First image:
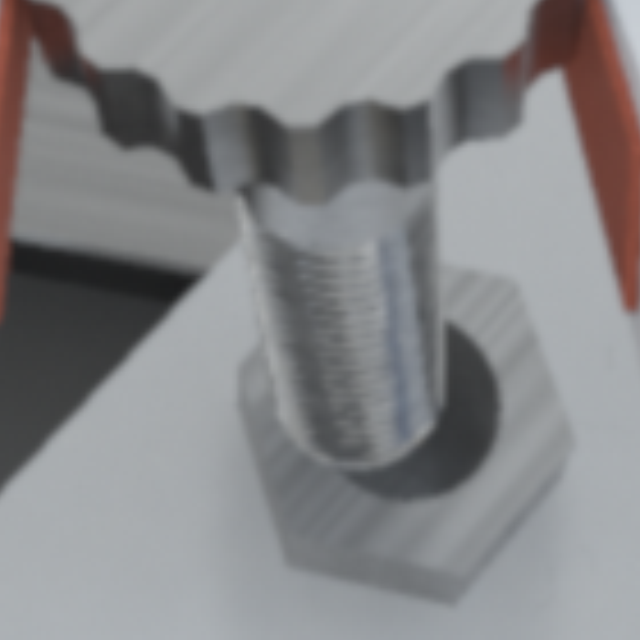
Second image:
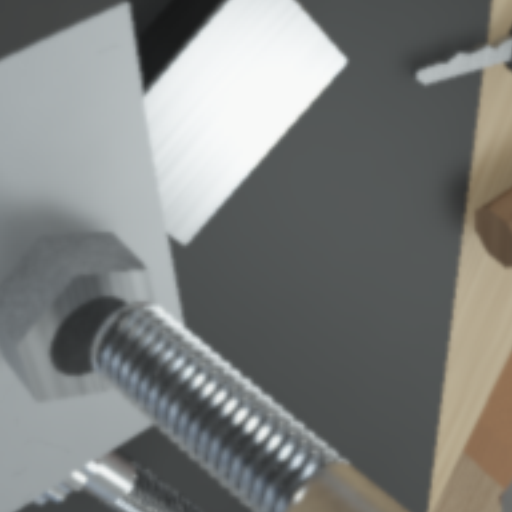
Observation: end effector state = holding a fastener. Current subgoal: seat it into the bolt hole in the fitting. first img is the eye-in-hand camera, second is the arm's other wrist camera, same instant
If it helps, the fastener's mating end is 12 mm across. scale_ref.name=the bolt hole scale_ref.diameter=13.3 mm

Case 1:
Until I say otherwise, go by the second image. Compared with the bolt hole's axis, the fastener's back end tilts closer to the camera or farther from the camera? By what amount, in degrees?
2° farther
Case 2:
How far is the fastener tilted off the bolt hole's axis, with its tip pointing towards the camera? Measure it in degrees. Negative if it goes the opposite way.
2
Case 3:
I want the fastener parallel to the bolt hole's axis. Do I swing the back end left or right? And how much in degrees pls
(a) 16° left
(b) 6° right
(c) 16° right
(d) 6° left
d
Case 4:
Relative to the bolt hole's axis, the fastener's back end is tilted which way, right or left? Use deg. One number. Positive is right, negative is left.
6
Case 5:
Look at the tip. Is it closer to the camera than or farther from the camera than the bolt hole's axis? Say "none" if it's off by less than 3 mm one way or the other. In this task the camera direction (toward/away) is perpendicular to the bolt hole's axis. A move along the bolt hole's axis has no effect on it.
none
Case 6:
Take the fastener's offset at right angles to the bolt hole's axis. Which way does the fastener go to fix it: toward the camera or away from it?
Away from the camera, 1.8 mm.
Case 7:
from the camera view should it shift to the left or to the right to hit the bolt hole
to the left
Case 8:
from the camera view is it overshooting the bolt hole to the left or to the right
to the right
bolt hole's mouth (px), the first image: (406, 403)
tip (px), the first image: (356, 385)
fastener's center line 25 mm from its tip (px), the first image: (341, 235)
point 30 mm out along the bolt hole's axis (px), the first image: (435, 265)
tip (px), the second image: (124, 337)
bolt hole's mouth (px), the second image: (92, 336)
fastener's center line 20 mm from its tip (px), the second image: (223, 422)
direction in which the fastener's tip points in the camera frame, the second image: [-0.74, -0.57, 0.37]
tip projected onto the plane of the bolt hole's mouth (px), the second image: (104, 314)
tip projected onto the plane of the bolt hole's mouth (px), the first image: (353, 407)
